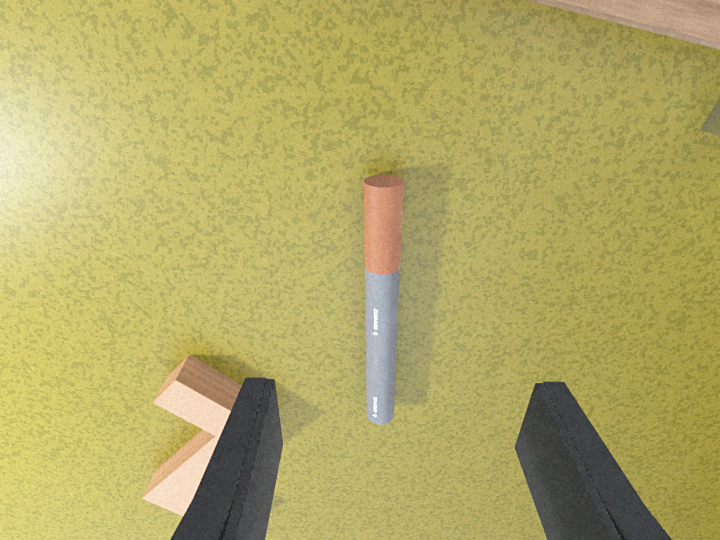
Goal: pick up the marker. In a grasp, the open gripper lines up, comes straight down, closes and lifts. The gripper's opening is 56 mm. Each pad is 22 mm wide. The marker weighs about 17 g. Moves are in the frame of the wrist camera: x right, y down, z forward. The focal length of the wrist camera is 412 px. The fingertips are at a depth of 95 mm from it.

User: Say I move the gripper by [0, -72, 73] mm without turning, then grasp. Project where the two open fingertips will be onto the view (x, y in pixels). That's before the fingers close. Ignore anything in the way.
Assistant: [314, 173] and [452, 175]

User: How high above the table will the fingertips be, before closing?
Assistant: 8 mm

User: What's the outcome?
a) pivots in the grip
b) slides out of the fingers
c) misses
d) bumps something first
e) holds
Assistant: e

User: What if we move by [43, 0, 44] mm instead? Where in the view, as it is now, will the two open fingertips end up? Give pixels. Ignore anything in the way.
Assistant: [432, 367] and [599, 369]

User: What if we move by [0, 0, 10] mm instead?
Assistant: [288, 398] and [507, 401]

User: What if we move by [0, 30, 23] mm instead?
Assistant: [295, 488] and [491, 490]

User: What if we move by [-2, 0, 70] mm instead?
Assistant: [308, 351] and [447, 353]

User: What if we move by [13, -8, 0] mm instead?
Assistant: [336, 376] and [579, 380]

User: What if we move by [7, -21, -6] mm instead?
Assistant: [306, 326] and [567, 330]

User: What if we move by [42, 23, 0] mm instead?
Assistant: [461, 510] and [705, 513]
